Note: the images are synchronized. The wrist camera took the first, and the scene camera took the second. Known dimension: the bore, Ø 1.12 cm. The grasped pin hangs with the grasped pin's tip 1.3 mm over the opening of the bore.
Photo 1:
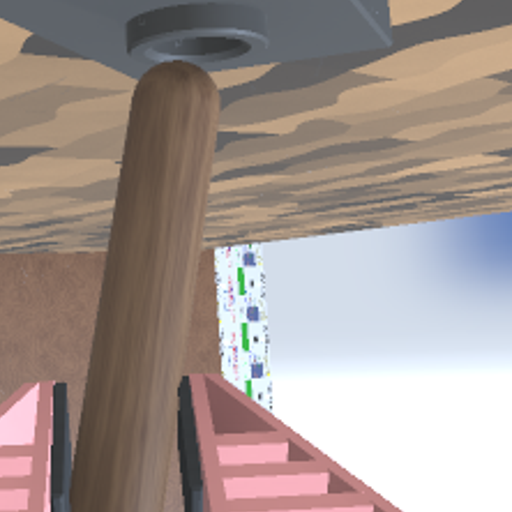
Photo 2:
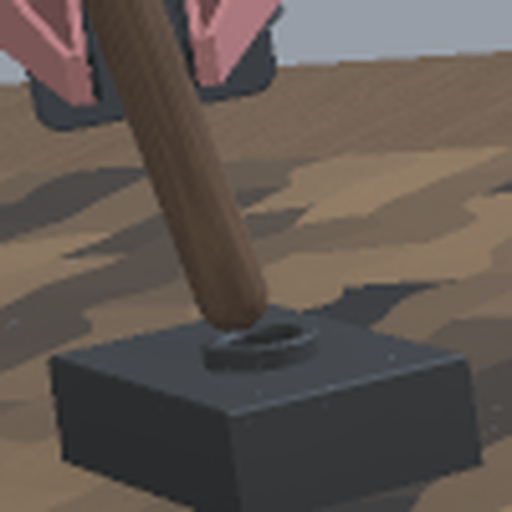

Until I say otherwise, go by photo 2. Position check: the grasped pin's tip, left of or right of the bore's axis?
left

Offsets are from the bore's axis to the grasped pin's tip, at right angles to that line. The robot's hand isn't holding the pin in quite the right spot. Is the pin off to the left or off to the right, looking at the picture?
It's off to the left.

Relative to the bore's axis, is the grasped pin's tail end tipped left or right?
left

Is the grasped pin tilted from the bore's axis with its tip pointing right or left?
right

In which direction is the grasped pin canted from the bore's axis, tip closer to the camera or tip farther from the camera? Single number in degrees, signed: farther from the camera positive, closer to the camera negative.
0
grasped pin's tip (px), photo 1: (182, 62)
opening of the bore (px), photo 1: (197, 51)
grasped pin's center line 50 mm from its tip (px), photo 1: (116, 499)
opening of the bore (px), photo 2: (259, 335)
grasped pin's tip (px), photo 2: (244, 329)
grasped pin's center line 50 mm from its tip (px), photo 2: (125, 9)
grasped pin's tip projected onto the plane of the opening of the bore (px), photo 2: (246, 338)
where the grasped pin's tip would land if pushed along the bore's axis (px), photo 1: (181, 51)
